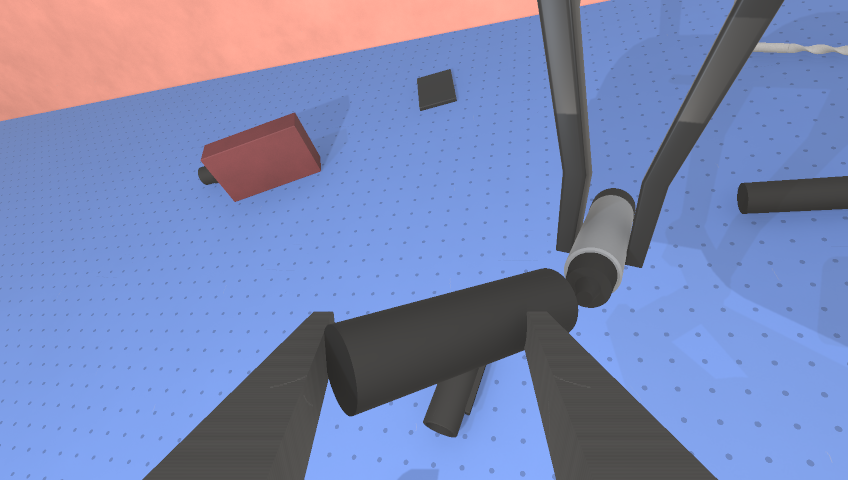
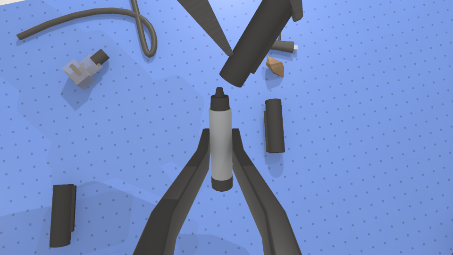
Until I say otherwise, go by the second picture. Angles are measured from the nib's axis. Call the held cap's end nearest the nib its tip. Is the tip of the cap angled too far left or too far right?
Too far left
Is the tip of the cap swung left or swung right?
It's swung left.
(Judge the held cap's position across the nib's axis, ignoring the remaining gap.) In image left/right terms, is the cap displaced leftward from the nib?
No
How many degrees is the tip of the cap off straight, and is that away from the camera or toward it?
4°, away from the camera
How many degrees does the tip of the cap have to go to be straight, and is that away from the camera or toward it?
4°, toward the camera
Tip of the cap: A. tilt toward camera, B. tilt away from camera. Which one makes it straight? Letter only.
A
